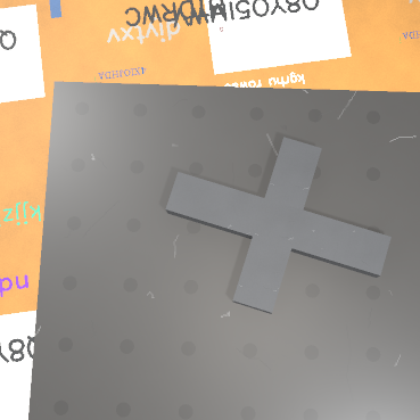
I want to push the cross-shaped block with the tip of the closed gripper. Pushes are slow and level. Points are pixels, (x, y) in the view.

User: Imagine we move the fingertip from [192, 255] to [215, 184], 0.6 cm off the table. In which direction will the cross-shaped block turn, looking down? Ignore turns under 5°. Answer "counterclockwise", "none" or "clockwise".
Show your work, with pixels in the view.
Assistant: In the view, it goes mostly up.
The center of mass is at [277, 224].
The push's line passes left of the center of mass.
Pushing up, left of the center of mass, turns it clockwise.
Answer: clockwise
